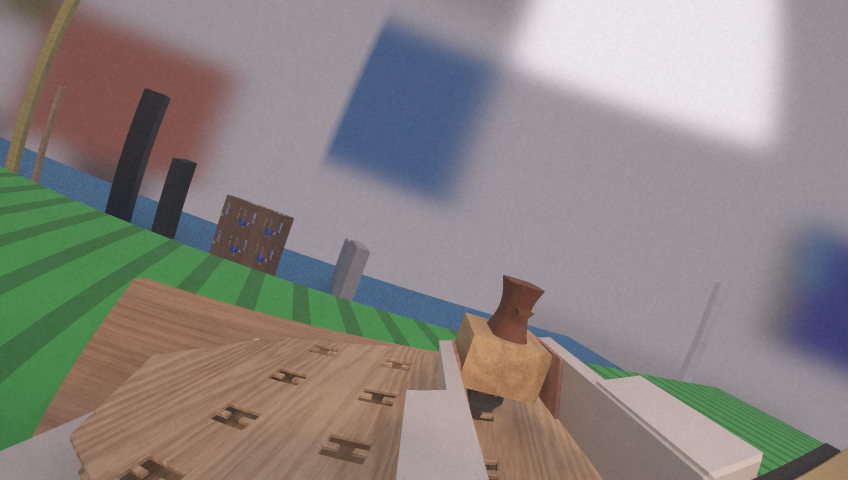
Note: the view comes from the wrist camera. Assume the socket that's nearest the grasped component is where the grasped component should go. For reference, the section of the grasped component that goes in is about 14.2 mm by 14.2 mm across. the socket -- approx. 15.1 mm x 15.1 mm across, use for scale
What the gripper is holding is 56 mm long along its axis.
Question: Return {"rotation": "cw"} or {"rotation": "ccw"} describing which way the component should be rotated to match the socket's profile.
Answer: {"rotation": "cw"}

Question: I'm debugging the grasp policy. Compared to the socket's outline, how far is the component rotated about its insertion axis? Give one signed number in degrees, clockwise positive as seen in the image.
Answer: -7°

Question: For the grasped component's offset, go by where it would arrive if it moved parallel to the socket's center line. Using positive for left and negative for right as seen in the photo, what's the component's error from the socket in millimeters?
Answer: -0.8 mm

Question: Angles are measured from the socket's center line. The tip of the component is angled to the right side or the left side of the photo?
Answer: It is angled to the left side.

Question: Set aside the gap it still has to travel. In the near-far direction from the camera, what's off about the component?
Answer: It's too near the camera.
